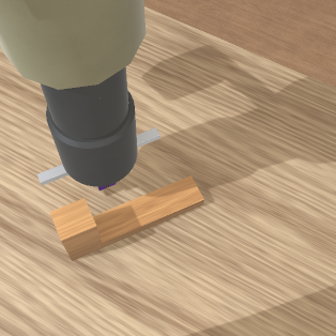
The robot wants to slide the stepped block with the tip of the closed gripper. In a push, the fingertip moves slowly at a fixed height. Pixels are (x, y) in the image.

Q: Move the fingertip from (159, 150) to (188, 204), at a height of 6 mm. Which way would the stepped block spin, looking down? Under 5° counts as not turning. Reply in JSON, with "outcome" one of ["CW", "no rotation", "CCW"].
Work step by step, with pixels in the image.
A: In the image, it goes mostly down.
The center of mass is at (109, 221). Projected to the push's height, it's at (110, 226).
The push's line passes right of the center of mass.
Pushing down, right of the center of mass, turns it clockwise.
Answer: {"outcome": "CW"}
